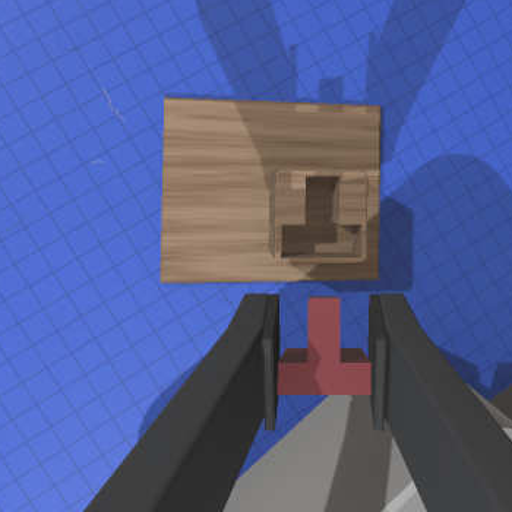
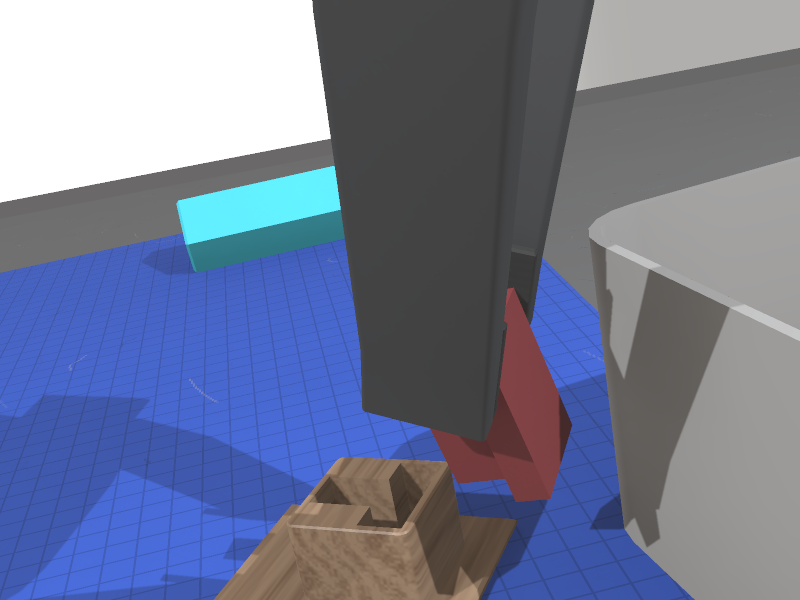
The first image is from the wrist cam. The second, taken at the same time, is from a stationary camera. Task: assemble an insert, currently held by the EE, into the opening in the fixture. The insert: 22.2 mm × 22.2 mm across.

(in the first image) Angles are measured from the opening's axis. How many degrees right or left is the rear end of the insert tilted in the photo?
10.2° left.
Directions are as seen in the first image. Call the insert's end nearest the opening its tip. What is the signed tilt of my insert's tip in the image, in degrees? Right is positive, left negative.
10.2°
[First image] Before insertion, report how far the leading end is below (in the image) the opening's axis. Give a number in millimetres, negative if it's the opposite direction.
34.0
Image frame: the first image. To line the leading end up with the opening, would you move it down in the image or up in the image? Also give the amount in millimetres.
up, 34.0 mm
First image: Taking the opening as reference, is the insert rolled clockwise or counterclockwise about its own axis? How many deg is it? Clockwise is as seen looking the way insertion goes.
0.0 deg
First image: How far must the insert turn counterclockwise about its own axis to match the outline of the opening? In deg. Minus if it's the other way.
0.0
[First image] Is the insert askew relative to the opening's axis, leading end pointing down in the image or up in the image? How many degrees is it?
down, 10.3 deg
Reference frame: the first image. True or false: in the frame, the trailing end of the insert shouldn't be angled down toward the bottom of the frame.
False
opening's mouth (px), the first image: (322, 217)
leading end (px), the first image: (323, 334)
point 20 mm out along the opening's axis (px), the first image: (335, 222)
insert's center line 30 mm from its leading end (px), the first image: (324, 344)
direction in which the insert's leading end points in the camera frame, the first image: [0.00, 0.20, 0.98]
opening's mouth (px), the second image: (370, 492)
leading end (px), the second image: (511, 465)
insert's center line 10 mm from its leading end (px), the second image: (493, 428)
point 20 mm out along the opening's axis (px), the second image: (352, 412)
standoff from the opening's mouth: 8.7 mm
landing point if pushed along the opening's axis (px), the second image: (517, 502)
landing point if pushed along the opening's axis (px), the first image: (318, 327)
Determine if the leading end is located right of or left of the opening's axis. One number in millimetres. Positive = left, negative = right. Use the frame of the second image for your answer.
-30.5
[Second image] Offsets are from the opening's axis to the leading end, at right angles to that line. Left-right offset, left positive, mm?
-30.5 mm
